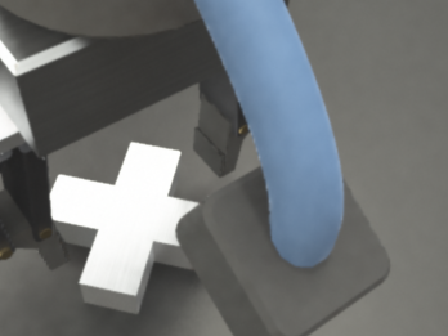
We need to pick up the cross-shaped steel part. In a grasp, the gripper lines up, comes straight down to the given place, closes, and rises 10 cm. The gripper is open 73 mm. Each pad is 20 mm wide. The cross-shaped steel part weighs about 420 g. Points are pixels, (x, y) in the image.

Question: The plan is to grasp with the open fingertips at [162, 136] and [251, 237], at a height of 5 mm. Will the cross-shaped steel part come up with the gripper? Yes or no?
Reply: No
